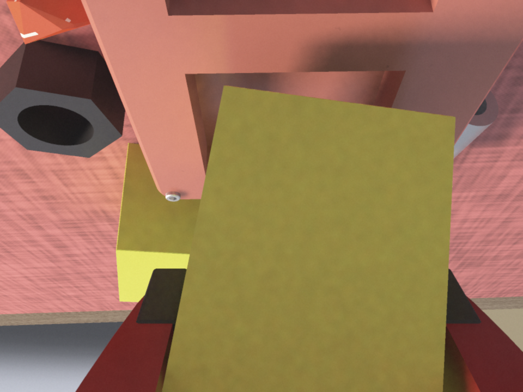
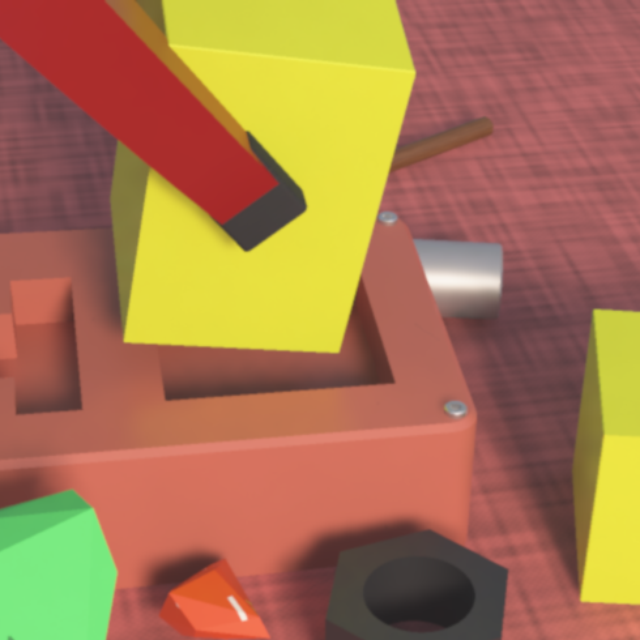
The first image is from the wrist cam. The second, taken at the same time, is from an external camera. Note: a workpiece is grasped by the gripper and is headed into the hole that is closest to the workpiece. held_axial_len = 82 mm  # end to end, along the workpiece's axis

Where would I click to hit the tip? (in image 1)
(325, 145)
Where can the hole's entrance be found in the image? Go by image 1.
(289, 133)
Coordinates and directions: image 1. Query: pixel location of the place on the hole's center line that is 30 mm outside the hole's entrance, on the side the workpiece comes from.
(294, 228)
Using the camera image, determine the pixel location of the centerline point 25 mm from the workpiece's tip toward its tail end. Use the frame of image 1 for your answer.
(313, 236)
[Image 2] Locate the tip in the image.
(222, 275)
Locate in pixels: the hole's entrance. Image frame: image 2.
(267, 327)
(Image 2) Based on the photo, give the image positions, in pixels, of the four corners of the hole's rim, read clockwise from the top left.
(146, 275), (357, 262), (395, 383), (165, 401)
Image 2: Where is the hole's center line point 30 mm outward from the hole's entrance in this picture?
(265, 221)
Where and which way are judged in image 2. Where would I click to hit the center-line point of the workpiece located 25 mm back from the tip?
(238, 195)
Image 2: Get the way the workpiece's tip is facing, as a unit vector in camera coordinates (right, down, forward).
[-0.27, 0.65, 0.71]
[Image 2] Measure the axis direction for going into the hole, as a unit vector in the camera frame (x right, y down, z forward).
[-0.08, 0.77, 0.64]
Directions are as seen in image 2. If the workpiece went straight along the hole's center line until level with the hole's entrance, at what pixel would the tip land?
(223, 311)
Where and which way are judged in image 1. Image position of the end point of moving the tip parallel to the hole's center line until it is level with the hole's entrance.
(322, 113)
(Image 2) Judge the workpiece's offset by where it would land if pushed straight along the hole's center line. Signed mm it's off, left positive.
10.5 mm
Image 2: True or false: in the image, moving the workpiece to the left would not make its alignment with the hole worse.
False
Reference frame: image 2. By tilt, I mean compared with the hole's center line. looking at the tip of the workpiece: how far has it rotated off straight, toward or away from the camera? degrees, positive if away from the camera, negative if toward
+9°
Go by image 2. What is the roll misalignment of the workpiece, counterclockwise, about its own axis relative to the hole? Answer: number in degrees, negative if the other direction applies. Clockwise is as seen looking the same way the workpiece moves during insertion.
0
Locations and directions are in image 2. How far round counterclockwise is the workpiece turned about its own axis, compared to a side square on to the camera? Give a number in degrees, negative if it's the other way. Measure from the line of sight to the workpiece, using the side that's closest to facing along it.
13
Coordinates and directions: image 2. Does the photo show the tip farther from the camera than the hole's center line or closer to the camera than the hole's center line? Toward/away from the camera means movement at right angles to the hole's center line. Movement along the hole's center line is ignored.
Farther
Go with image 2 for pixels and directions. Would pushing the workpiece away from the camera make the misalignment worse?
Yes
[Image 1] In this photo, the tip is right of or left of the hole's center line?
Right
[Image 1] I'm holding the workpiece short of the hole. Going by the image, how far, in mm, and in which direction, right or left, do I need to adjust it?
9.5 mm, left
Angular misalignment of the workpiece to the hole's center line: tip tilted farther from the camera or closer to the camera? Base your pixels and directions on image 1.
Closer
